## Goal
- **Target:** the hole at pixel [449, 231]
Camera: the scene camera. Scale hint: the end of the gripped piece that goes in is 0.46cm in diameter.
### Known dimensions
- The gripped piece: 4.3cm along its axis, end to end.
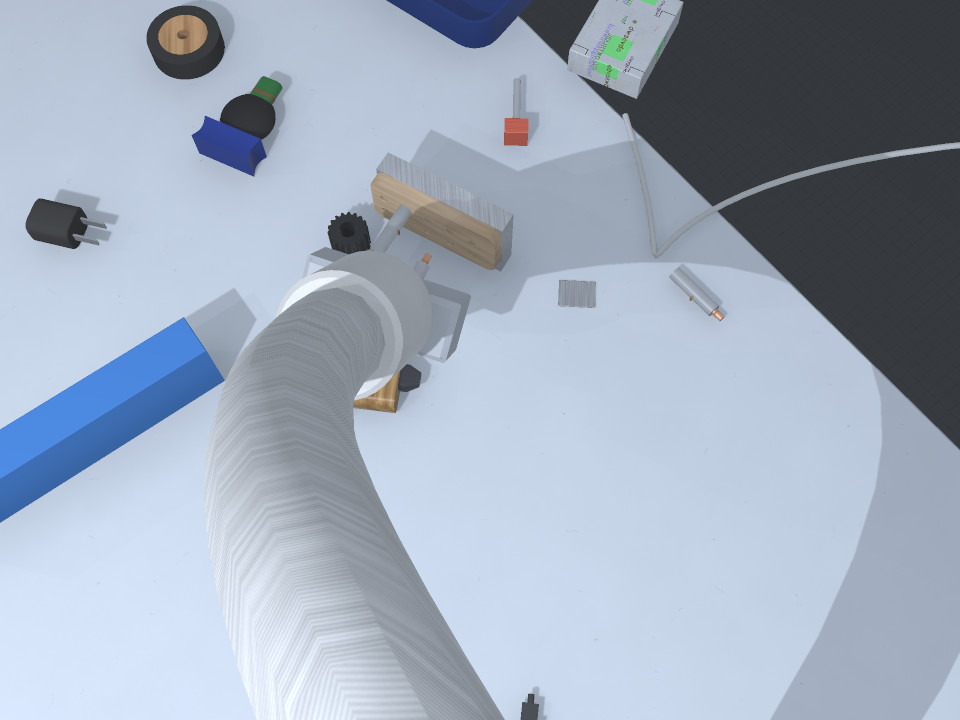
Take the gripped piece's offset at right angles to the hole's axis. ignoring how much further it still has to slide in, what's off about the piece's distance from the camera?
it's too far
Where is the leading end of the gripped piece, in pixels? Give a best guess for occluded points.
[428, 254]
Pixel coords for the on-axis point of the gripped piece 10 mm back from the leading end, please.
[421, 268]
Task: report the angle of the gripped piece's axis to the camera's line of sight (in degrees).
73
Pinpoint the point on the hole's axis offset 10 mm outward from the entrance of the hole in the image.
[441, 244]
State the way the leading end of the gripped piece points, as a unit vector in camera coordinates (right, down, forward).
[0.45, -0.86, 0.22]
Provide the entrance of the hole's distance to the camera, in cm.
67.6 cm
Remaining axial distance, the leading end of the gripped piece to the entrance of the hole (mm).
17 mm
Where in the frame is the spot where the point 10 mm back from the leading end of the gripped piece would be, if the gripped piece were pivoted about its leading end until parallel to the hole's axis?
[420, 267]
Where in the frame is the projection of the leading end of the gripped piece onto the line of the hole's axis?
[435, 253]
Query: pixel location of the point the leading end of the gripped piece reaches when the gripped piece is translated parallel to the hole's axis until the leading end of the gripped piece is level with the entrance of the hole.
[442, 233]
